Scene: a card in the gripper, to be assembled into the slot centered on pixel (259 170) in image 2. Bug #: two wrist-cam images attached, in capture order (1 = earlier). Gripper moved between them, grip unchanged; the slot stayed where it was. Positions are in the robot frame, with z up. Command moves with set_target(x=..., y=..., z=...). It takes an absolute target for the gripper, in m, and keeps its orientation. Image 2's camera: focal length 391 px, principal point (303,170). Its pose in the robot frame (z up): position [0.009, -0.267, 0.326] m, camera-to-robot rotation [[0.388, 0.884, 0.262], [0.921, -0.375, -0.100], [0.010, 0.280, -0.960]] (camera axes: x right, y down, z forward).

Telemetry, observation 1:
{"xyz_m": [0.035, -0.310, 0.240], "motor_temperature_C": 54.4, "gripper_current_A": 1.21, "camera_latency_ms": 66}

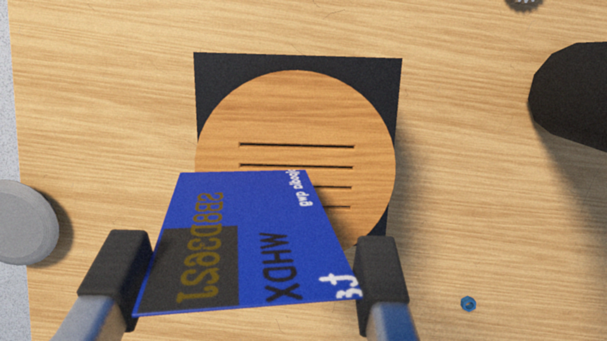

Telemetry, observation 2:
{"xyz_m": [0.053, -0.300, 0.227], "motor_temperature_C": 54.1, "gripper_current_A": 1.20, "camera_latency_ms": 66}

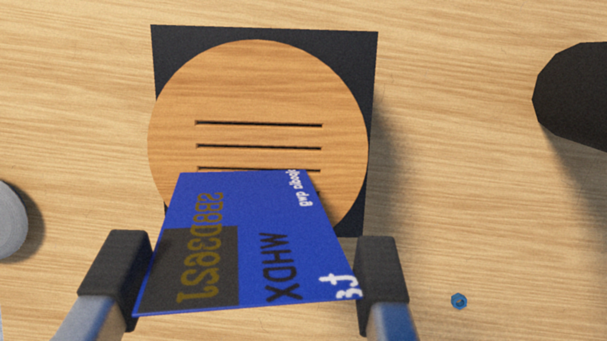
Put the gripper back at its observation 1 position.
set_target(x=0.035, y=-0.310, z=0.240)
